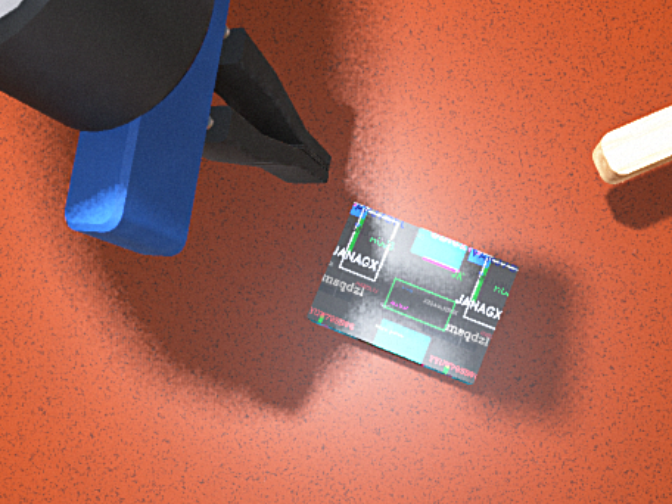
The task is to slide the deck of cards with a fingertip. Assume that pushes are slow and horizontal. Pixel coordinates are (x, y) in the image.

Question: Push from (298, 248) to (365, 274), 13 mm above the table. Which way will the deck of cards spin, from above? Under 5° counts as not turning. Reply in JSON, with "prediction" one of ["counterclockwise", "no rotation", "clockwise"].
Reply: {"prediction": "no rotation"}
